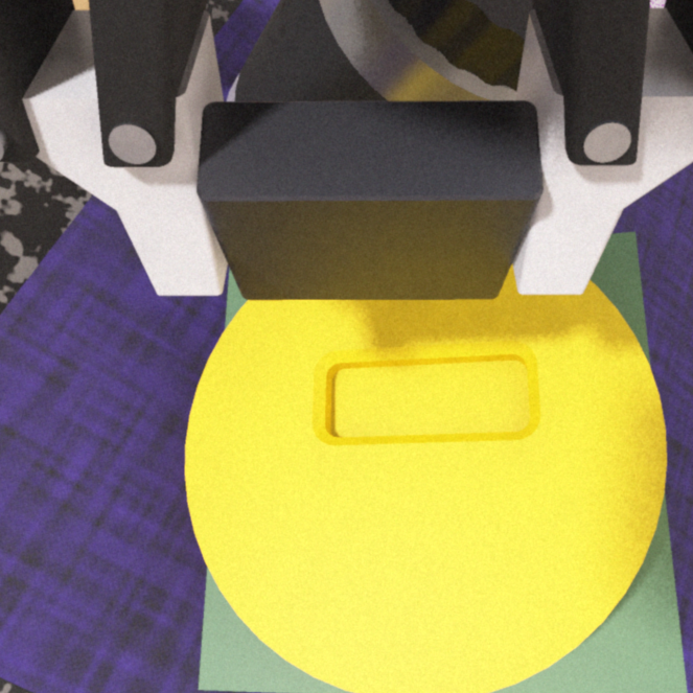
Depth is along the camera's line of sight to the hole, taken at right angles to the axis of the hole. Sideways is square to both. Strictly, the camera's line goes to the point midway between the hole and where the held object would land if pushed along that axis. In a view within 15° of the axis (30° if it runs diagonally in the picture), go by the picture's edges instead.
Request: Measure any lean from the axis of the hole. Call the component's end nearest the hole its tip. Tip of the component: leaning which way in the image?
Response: Left

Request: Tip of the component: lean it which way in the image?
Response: Right

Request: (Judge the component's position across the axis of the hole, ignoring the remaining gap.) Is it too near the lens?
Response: No

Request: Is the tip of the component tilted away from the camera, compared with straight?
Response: Yes

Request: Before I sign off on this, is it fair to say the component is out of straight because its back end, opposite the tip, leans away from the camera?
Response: No
